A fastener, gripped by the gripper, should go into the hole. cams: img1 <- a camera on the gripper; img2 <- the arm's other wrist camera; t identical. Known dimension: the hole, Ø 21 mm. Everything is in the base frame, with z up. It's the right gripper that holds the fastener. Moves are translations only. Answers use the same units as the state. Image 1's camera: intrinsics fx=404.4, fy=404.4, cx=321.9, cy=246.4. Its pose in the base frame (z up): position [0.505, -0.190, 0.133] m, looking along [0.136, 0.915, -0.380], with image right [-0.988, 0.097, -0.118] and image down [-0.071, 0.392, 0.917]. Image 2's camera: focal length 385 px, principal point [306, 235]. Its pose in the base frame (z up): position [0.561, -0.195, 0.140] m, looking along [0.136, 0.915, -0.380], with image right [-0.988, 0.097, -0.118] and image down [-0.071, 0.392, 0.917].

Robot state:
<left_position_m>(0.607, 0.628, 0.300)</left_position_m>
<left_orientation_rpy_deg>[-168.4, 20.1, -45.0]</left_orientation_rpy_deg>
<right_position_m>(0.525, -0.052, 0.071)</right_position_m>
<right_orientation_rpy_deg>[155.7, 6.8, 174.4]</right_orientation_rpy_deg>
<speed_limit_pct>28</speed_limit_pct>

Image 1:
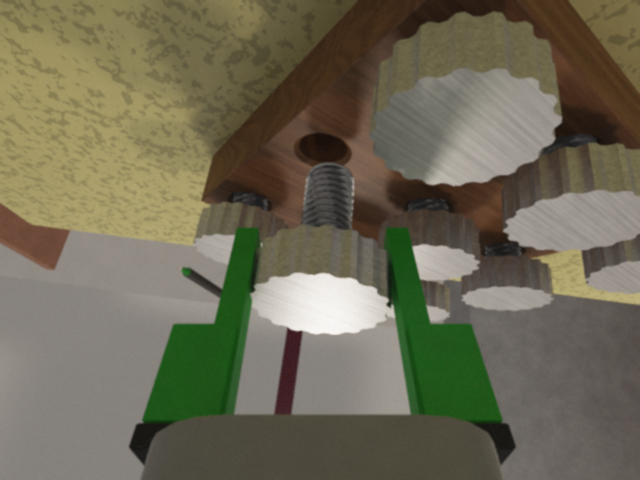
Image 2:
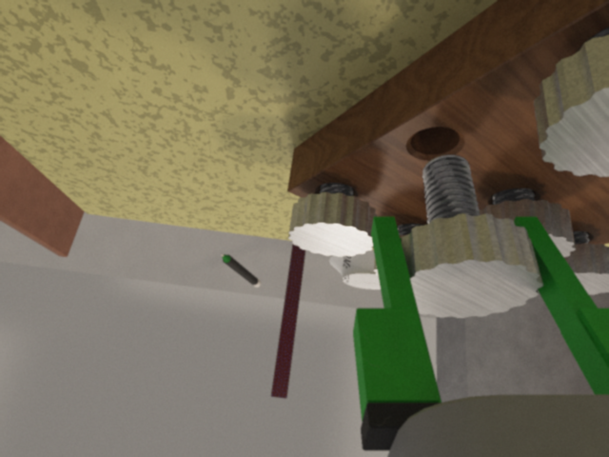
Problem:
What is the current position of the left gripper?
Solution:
(0.607, 0.628, 0.300)

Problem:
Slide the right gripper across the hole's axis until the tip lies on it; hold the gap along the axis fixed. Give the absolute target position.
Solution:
(0.530, -0.053, 0.071)
